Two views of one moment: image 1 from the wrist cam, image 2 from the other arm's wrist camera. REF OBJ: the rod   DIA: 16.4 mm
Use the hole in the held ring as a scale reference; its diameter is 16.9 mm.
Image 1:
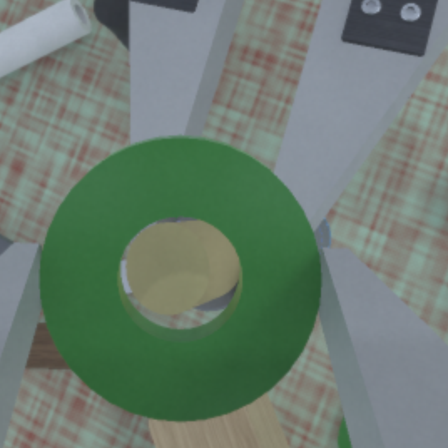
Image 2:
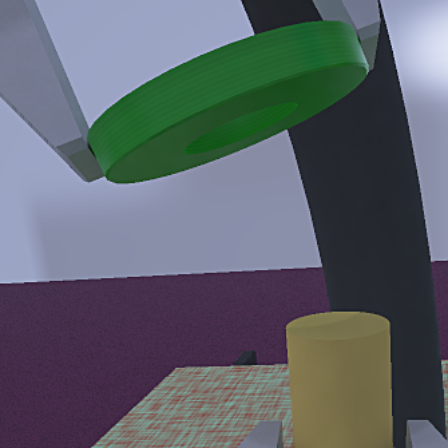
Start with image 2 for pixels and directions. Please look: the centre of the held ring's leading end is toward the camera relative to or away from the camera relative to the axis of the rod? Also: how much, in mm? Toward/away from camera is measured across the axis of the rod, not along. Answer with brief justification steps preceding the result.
Image 2: leading end at (241, 129), rod at (337, 324)
Image 1: leading end at (180, 269), rod at (166, 268)
Let g be the gap along the axis, d the offset away from image 2's camera, and s the offset to the right in image 2
s ≈ -12.4 mm
In image 2 it looks 27.4 mm out along the axis: 0.96 g + 0.27 d + 0.02 s = 27.4
In image 1 it looks 0.6 mm across the axis (down is positive): 0.91 d - 0.42 s = 0.6
Solving: g = 30.2 mm, d = -5.1 mm
Answer: Toward, 5.1 mm
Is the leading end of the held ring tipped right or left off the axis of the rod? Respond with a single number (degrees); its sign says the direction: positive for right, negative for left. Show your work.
Leading end at (241, 129)
10 mm back along its center line: (210, 58)
If it were straight, that would be at (235, 51)
The difference has a component of 26.0 px left
At about 7.53 px/mm, that's 26.0 / 7.53 = 3.5 mm
Its rear end leans asin(3.5 / 10) = 20° that way, so its leading end points right
Answer: 20
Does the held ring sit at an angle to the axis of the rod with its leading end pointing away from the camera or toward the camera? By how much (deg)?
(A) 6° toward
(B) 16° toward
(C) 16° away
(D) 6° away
A
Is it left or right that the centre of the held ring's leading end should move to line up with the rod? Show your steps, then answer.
Leading end at (241, 129), rod at (337, 324)
Gap along the axis ≈ 30.1 mm
Pushed straight on, it lands at (257, 338)
Its miss has a component of 80.7 px left
Scale that way ≈ 6.52 px/mm
Offset = 80.7 / 6.52 = 12.4 mm
Answer: Right
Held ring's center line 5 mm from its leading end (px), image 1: (180, 278)
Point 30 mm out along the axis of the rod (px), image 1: (96, 285)
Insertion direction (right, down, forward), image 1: [0.34, 0.17, 0.93]
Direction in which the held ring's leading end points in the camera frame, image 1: [0.01, 0.02, 1.00]
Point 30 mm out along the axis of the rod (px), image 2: (328, 127)
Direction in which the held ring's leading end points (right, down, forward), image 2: [0.39, 0.91, 0.15]
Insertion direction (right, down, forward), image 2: [0.04, 0.97, 0.24]
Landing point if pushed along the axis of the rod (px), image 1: (235, 255)
